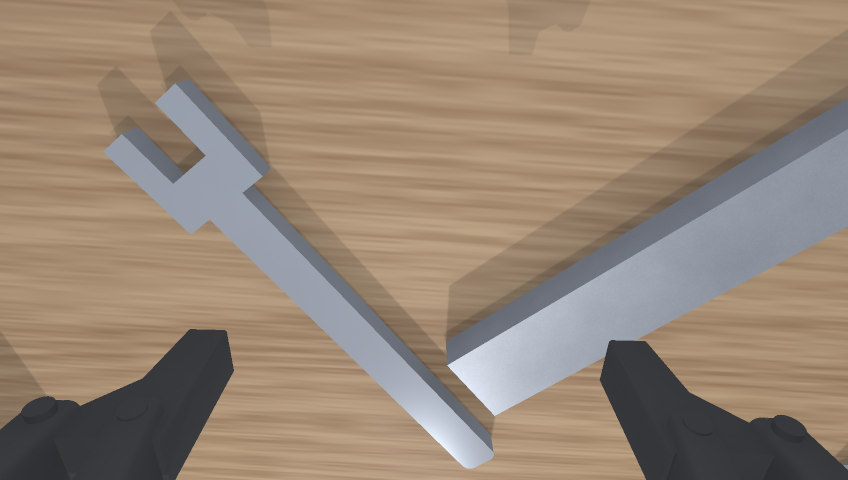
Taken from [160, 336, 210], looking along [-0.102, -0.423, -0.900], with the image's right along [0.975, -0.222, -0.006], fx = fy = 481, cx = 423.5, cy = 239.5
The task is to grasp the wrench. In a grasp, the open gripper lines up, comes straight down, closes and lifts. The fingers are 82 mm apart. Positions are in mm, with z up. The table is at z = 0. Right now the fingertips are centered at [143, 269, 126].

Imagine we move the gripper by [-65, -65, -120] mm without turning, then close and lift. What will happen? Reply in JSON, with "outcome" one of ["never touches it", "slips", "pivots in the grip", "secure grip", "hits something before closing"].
{"outcome": "pivots in the grip"}

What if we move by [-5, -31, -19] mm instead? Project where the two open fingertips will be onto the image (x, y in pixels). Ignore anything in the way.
[282, 397] and [571, 404]

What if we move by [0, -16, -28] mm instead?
[288, 332] and [575, 339]
